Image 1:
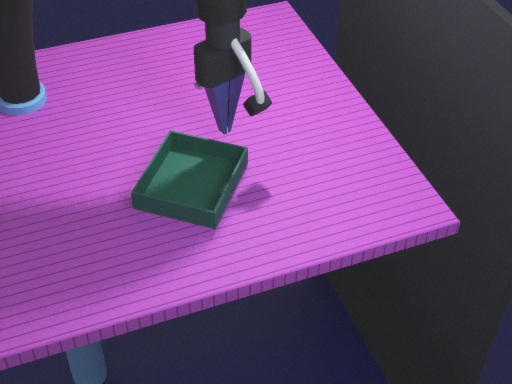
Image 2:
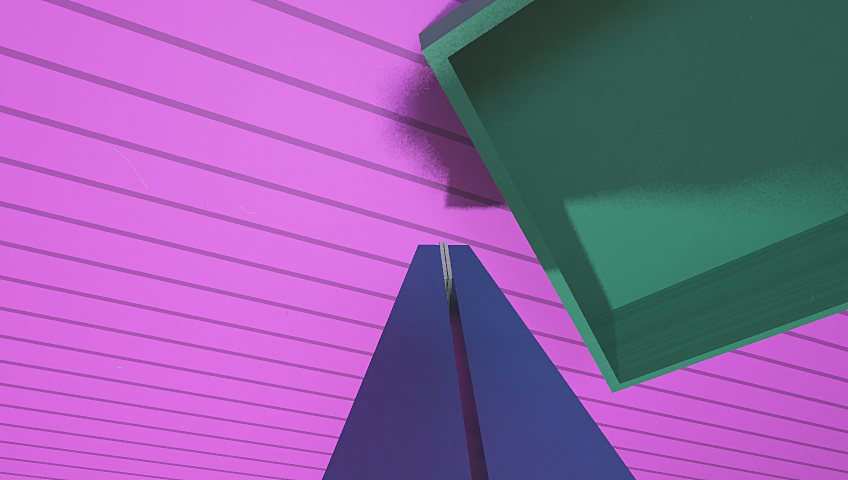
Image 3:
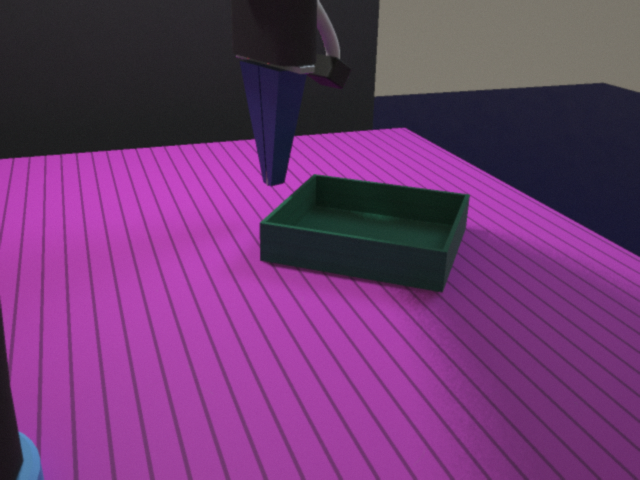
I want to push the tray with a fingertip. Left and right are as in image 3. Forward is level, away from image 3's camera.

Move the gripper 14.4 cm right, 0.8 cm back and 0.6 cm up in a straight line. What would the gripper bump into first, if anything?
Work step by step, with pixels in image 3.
Path of the gripper's tip: (273, 184) to (421, 184)
Height above the table: 3.8 cm to 4.4 cm
Nothing is in the way.
Answer: Nothing
